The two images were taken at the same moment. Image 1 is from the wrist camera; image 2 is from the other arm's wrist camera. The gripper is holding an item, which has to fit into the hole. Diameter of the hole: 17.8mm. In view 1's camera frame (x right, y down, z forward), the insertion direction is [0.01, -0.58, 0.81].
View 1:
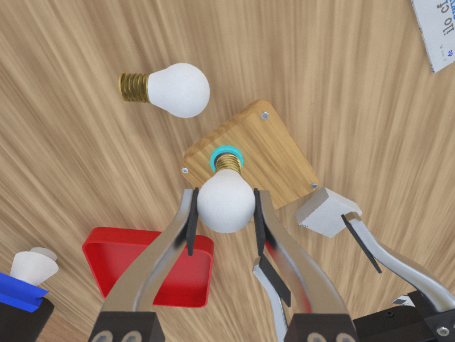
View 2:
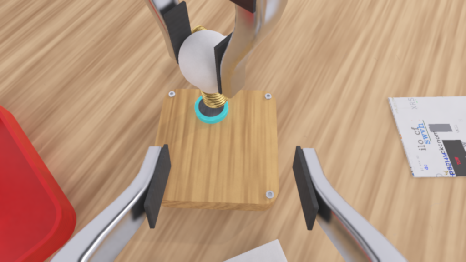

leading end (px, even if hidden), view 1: (228, 164)
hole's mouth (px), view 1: (226, 163)
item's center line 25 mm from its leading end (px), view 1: (227, 189)
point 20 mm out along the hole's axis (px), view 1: (226, 180)
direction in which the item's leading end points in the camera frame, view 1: [0.04, -0.60, 0.80]
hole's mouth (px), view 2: (211, 105)
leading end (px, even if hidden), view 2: (215, 98)
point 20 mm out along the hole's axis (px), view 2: (208, 87)
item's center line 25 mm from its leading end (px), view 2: (210, 73)
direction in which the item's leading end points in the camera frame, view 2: [0.07, 0.48, 0.88]
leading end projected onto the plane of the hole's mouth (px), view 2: (216, 103)
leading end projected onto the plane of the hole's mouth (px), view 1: (228, 159)
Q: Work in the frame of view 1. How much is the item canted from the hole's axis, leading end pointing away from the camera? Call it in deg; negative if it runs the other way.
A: -1
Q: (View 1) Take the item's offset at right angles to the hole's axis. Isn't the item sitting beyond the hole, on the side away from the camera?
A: No
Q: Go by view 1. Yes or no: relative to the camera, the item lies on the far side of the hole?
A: No
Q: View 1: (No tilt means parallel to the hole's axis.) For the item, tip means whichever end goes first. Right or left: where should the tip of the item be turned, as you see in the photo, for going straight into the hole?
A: left
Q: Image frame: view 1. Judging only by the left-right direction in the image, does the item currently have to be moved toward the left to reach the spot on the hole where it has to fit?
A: Yes
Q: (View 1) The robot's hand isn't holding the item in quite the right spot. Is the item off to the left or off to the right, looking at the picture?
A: It's off to the right.
